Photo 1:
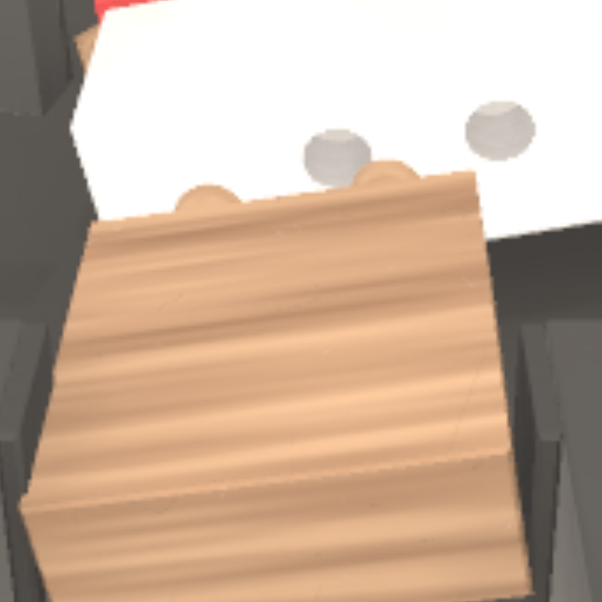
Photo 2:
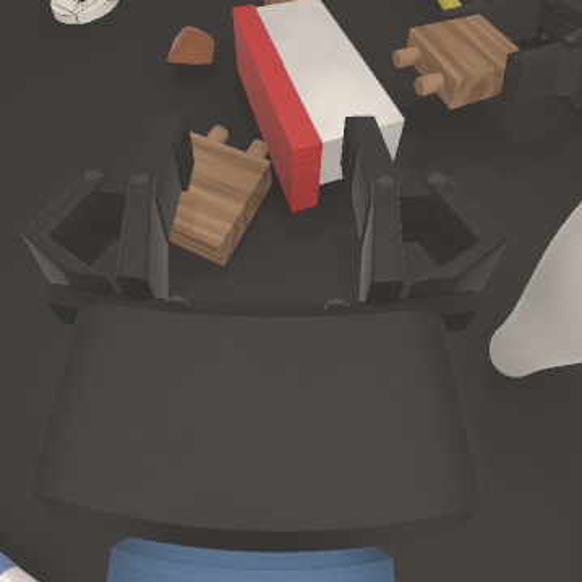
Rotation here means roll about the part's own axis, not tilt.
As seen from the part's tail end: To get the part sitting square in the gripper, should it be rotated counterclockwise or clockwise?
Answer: clockwise

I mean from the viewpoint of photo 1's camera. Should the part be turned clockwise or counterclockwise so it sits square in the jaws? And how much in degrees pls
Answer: clockwise, 9 degrees

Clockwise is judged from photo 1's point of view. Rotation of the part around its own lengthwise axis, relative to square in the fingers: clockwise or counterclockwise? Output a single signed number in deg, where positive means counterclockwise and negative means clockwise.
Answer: 9
